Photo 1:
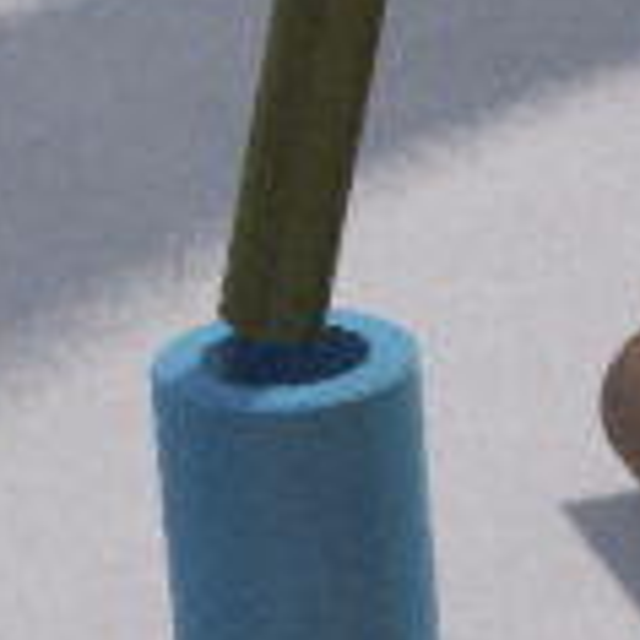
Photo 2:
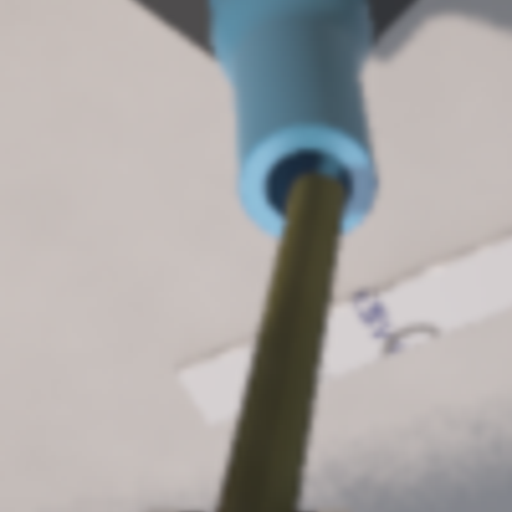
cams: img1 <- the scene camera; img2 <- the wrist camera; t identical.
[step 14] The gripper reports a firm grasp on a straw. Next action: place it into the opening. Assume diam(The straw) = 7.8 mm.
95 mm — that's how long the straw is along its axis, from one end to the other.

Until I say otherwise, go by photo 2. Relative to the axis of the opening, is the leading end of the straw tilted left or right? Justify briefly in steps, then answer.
Leading end at x=318, y=199
50 mm back along its center line: x=285, y=365
If it were straight, that would be at x=345, y=440
The difference has a component of 50.5 px left
At about 8.87 px/mm, that's 50.5 / 8.87 = 5.7 mm
Its tail end leans asin(5.7 / 50) = 7° that way, so its leading end points right
Final answer: Right

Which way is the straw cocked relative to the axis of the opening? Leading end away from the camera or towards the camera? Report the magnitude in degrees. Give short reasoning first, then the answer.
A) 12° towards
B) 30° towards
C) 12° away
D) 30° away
Leading end at x=318, y=199
50 mm back along its center line: x=285, y=365
If it were straight, that would be at x=345, y=440
The difference has a component of 72.6 px towards the camera
At about 6.8 px/mm, that's 72.6 / 6.8 = 10.7 mm
Its tail end leans asin(10.7 / 50) = 12° that way, so its leading end points away from the camera
Final answer: C

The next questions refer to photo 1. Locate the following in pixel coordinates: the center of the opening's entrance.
x=284, y=355

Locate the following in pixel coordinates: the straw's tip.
x=271, y=320

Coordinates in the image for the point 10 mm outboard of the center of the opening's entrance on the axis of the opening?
x=273, y=223

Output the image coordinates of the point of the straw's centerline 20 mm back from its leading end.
x=319, y=58

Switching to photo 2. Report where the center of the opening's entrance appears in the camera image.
x=308, y=187

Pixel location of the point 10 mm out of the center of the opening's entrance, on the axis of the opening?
x=313, y=228

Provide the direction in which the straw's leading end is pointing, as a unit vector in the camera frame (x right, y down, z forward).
[0.00, -0.53, 0.85]

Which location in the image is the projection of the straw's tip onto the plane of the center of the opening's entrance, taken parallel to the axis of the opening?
x=316, y=187

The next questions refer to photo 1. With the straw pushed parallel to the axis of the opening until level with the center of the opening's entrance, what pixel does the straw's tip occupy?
x=274, y=360
